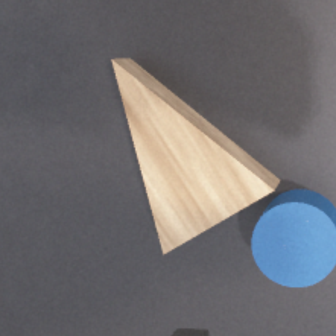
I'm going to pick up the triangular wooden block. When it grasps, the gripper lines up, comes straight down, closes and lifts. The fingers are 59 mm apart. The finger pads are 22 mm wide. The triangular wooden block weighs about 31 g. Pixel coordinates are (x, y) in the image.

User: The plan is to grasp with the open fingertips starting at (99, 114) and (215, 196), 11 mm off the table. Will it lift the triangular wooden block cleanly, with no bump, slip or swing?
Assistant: No.
